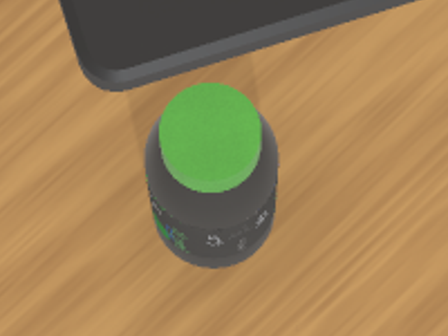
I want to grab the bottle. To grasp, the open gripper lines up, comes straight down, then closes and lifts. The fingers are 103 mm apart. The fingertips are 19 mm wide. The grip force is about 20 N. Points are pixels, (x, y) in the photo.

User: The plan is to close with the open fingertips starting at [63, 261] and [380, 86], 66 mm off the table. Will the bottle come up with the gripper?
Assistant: Yes.
